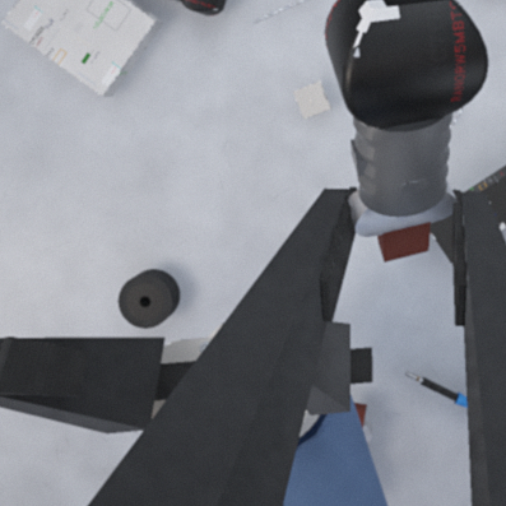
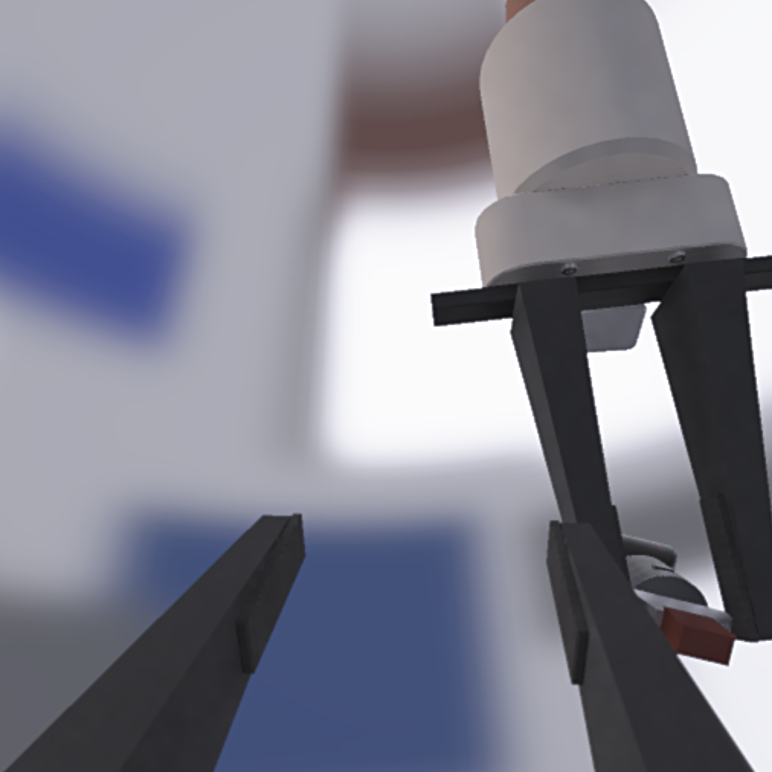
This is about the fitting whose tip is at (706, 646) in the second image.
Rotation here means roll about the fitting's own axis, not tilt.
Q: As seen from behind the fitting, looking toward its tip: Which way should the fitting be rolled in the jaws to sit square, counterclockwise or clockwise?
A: clockwise

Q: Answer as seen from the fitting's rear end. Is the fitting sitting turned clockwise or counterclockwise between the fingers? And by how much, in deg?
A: 20° counterclockwise

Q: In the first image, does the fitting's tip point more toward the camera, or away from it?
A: away
